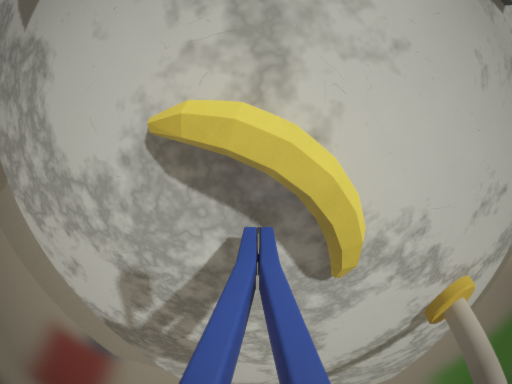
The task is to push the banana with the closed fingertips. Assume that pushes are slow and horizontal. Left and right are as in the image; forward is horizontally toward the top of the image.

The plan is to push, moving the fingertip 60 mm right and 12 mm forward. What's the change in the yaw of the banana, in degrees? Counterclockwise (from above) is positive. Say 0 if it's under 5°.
24
